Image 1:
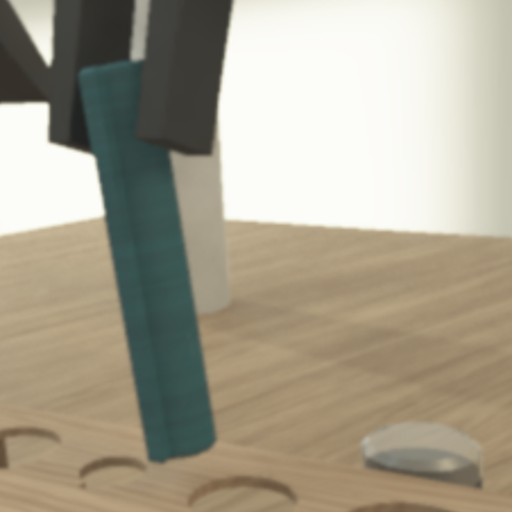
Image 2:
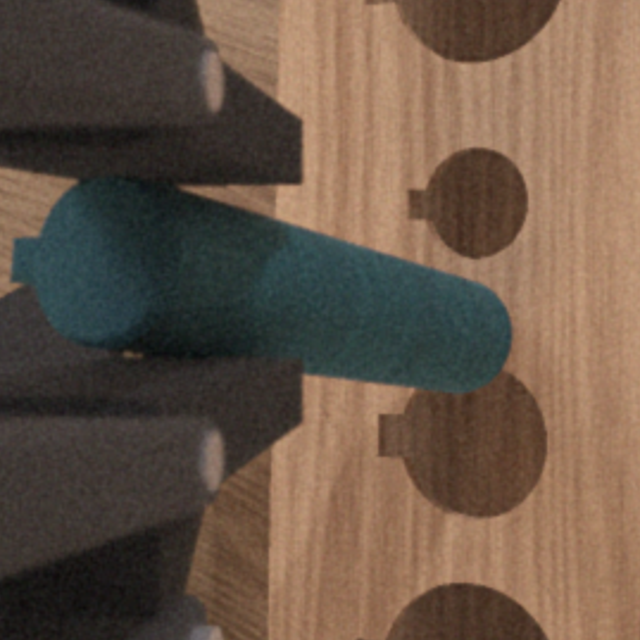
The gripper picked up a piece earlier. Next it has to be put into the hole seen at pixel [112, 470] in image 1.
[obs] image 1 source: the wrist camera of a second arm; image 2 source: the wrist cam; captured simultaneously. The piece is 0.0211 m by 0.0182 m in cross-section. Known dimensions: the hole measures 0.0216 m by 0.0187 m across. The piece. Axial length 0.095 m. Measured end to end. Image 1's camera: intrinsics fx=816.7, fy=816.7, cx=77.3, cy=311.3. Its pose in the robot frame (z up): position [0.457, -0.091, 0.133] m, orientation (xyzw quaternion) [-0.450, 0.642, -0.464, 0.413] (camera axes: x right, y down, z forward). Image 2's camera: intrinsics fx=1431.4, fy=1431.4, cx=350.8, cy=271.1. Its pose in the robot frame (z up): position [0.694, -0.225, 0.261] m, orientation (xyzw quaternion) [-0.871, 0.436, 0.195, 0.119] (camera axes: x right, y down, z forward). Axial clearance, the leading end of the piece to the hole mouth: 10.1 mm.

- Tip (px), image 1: [182, 446]
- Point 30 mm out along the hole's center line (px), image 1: [101, 366]
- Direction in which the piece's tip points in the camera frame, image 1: [0.18, 0.97, 0.18]
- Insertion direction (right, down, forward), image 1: [0.11, 0.97, 0.23]
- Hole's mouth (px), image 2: [475, 203]
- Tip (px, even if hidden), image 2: [460, 336]
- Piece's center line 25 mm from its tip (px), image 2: [394, 322]
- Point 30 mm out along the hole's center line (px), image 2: [400, 187]
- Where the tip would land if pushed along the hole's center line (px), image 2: [483, 336]
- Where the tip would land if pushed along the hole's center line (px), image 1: [185, 483]

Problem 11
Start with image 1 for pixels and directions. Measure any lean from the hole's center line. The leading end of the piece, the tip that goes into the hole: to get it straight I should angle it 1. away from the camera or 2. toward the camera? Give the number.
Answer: 1

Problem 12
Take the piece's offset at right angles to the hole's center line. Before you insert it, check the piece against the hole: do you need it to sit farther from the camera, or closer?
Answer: Farther

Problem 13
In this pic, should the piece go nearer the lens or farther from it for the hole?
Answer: Farther

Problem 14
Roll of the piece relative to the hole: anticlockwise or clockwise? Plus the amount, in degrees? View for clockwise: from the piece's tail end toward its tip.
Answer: 0°

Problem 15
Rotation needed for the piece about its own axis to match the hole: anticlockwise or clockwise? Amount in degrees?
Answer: 0°

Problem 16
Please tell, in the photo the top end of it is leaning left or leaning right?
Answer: left

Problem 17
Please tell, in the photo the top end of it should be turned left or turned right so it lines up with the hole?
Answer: right

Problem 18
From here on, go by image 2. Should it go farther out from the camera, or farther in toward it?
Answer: Farther out from the camera, 4 mm.

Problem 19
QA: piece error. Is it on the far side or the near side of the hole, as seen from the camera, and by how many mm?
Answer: Near side, 4 mm
